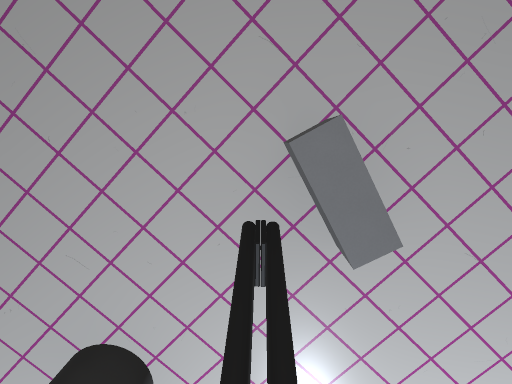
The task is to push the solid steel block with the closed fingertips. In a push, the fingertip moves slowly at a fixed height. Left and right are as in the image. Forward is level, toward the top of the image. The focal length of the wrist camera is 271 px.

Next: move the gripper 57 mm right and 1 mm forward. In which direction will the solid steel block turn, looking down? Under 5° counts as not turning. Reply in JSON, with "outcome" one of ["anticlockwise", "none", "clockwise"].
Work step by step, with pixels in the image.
The push goes from (260, 240) to (389, 238).
In the image, it goes mostly right.
The center of mass is at (338, 190). Projected to the push's height, it's at (342, 192).
The push's line passes below the center of mass.
Pushing right, below the center of mass, turns it counterclockwise.
Answer: {"outcome": "anticlockwise"}
